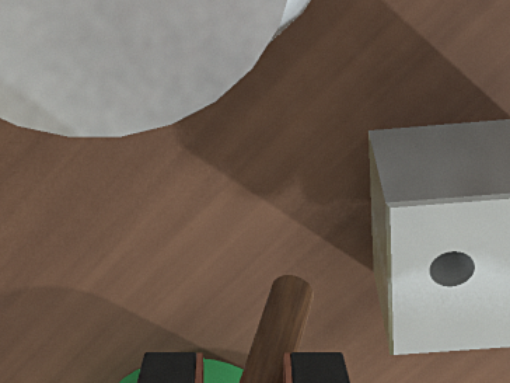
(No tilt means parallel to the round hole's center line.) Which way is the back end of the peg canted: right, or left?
It's canted left.
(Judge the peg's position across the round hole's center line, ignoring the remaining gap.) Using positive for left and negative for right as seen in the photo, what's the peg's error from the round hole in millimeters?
+25.5 mm
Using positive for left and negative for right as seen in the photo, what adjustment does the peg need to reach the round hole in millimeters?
-25.5 mm
